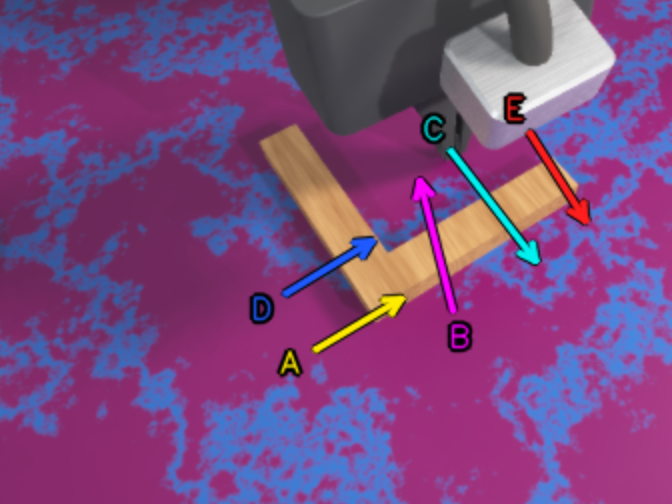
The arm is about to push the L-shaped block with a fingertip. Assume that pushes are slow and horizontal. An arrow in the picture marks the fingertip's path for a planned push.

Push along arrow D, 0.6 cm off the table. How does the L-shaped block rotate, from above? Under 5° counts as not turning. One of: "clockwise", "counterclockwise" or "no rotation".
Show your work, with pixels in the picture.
The push goes from (285, 293) to (372, 241).
In the picture, it goes mostly right.
The center of mass is at (403, 220).
The push's line passes through the center of mass.
Pushing right, through the center of mass, slides it with almost no turn.
Answer: no rotation
